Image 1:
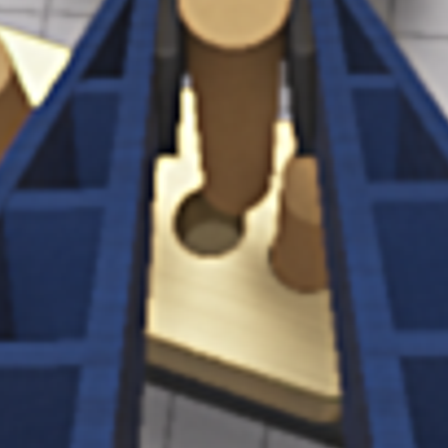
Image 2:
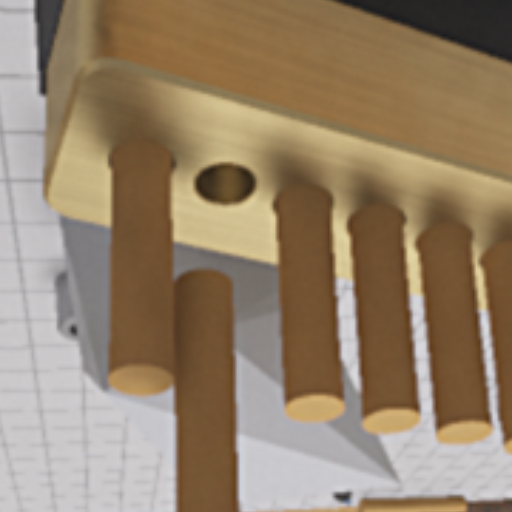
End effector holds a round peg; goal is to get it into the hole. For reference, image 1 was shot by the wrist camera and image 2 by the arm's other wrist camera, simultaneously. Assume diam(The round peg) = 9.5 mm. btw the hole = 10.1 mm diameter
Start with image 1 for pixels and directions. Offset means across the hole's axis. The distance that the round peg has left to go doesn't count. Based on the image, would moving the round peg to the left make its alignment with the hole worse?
No
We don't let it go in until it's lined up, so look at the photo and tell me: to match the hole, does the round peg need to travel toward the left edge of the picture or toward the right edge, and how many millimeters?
Toward the left edge, 3.9 mm
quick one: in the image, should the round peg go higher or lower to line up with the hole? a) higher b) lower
b
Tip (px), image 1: [237, 177]
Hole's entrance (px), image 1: [209, 221]
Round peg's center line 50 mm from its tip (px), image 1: [234, 33]
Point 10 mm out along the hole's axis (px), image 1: [208, 203]
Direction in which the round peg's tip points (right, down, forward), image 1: [-0.02, 0.38, 0.92]
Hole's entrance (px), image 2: [225, 185]
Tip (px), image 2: [203, 286]
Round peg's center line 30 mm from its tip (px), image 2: [206, 462]
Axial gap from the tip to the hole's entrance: 18.0 mm
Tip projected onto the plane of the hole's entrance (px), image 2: [201, 190]
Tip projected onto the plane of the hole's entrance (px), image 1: [238, 212]
